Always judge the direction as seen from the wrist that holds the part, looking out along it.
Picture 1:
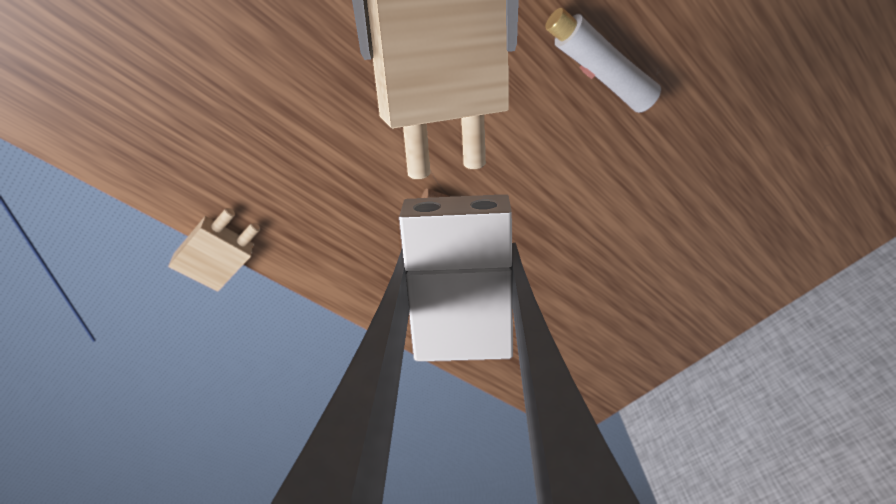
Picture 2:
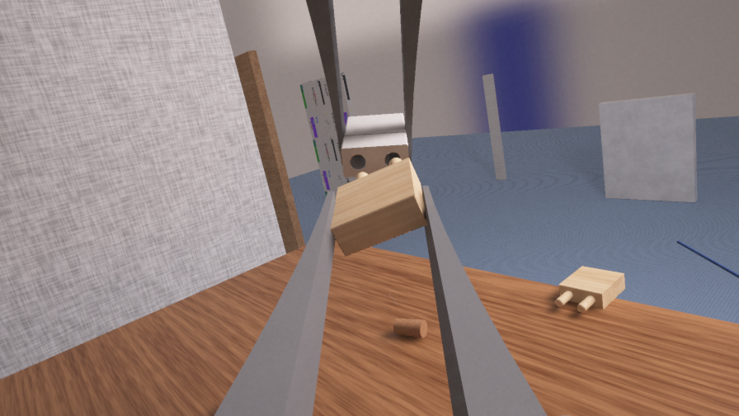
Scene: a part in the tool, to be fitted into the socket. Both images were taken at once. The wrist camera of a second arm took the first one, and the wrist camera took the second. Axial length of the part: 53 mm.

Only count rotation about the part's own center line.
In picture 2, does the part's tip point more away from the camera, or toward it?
Away
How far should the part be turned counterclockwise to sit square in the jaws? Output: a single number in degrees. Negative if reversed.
-21
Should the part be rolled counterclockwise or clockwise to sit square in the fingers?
Clockwise
